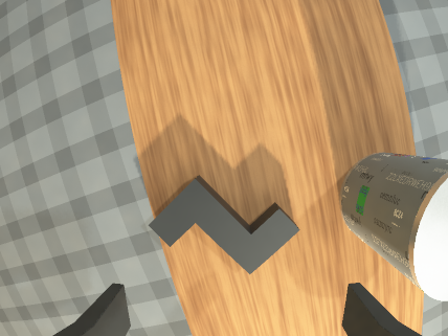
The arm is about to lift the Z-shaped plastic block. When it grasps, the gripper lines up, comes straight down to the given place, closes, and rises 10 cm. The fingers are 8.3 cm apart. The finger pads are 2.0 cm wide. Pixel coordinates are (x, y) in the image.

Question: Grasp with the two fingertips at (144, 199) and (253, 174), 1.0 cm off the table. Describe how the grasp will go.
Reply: It slips out as the fingers close.
